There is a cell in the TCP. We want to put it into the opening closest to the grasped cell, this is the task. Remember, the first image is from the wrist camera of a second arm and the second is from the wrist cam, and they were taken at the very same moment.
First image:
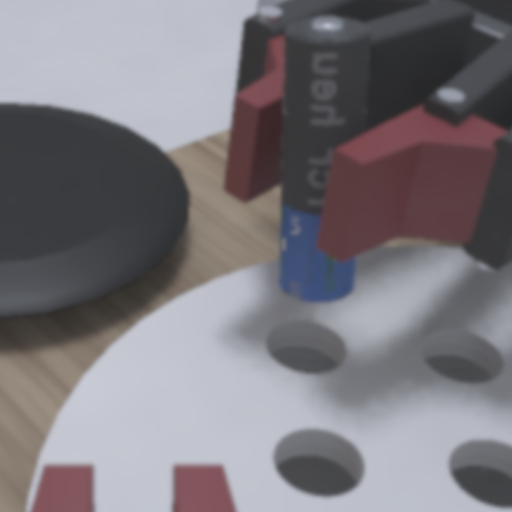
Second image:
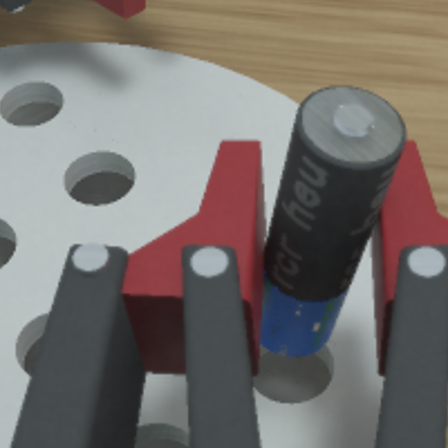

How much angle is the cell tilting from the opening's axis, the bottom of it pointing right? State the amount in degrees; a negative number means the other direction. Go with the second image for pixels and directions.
-8

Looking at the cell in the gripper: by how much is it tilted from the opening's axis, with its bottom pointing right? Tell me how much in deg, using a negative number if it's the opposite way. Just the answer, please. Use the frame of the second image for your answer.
-8

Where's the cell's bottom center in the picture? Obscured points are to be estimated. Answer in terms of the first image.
(316, 285)

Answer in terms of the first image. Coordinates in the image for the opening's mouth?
(306, 346)

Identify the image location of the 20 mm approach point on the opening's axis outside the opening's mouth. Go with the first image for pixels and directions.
(319, 265)

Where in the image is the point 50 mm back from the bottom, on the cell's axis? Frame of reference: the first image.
(327, 27)

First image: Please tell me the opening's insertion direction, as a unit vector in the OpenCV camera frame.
[-0.03, 0.81, 0.58]

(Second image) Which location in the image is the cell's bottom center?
(290, 321)

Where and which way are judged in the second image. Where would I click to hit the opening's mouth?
(290, 365)

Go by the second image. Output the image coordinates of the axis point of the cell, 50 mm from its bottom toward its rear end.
(352, 123)

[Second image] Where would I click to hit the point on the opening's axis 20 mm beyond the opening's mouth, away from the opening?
(291, 307)

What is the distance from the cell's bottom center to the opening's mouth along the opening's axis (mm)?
15.5 mm

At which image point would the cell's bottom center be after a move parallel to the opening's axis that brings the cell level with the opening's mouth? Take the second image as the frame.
(289, 365)

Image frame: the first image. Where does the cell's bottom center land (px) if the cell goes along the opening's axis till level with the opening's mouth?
(306, 346)

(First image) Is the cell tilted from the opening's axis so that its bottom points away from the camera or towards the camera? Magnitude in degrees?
towards, 6°

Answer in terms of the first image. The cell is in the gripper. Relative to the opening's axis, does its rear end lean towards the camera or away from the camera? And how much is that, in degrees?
away, 6°
